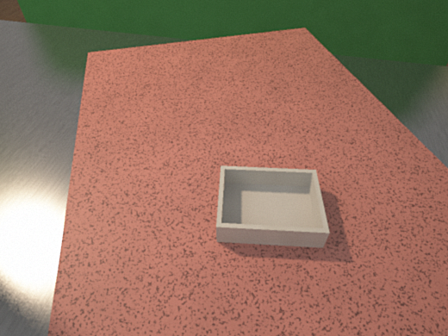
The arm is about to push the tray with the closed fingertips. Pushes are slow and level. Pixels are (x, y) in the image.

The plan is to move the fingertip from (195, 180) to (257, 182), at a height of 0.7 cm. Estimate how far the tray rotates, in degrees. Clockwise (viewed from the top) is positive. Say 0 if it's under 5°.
28
